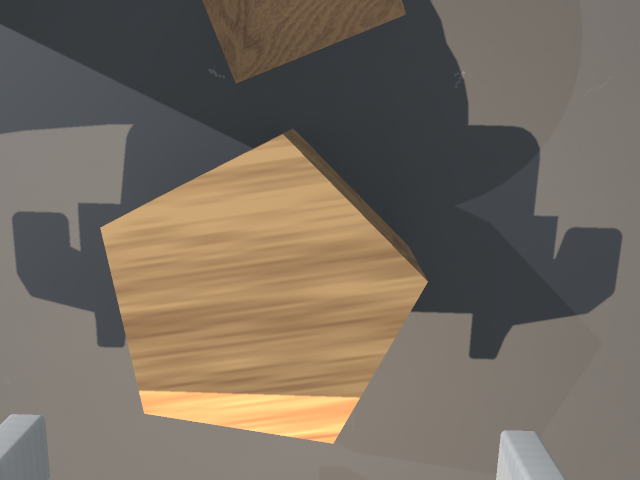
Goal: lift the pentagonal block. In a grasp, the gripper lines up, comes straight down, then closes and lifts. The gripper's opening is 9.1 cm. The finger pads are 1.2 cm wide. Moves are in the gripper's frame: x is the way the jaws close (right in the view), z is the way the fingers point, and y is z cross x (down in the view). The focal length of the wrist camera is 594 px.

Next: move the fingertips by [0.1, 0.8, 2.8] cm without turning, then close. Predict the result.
A finger catches its edge, and pushes it aside.

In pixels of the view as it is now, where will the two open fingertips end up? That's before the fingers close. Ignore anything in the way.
[105, 414] and [466, 426]

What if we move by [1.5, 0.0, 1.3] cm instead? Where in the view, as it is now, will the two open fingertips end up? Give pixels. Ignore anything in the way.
[144, 416] and [550, 429]

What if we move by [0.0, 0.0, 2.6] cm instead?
[96, 388] and [468, 400]
